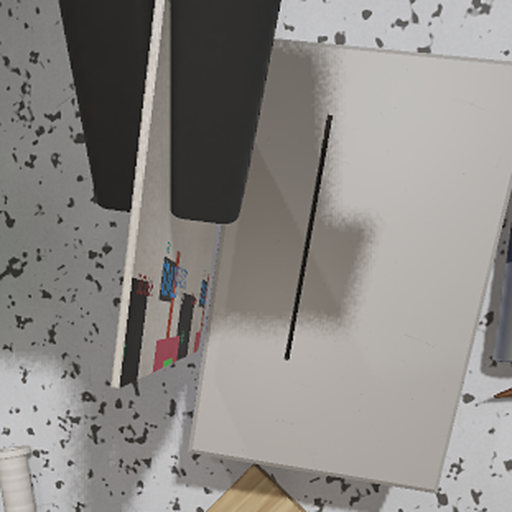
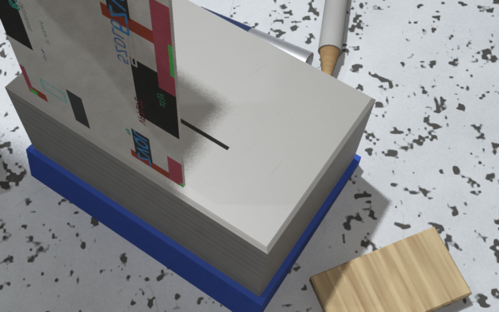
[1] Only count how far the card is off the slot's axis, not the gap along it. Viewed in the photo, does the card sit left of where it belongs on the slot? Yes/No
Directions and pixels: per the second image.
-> Yes
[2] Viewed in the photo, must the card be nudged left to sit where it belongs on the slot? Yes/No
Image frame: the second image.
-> No
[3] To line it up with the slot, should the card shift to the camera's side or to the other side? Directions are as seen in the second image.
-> the other side
